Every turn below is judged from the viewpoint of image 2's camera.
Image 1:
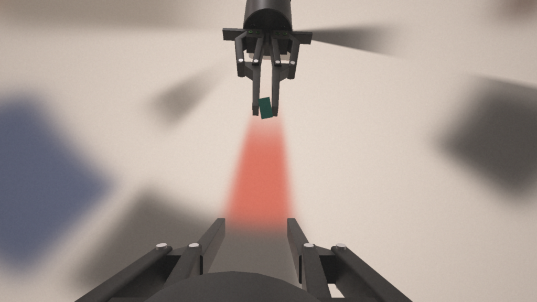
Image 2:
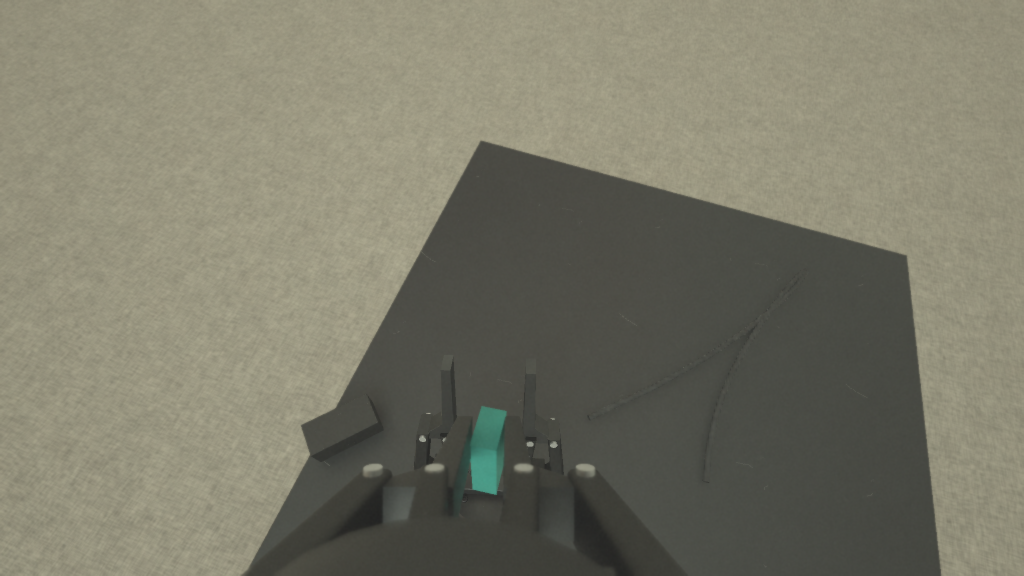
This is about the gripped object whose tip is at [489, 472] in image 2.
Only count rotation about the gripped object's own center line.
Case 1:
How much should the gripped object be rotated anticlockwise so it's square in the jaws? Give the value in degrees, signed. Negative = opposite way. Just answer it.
13
